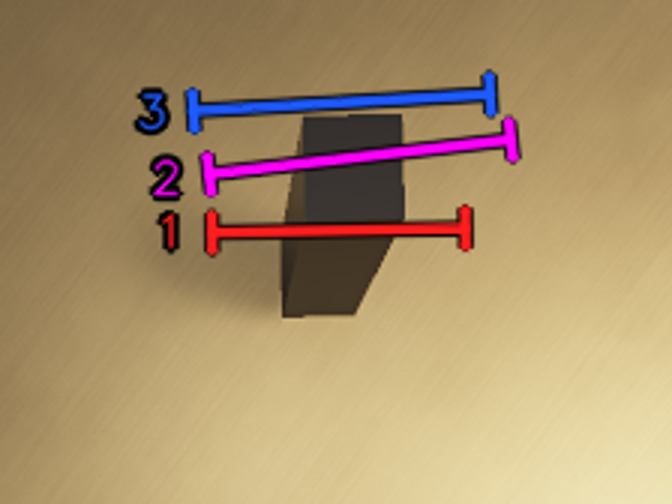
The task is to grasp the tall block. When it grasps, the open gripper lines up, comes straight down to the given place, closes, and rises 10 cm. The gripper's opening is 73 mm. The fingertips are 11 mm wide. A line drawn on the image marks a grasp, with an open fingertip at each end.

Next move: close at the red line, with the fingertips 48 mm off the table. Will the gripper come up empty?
No
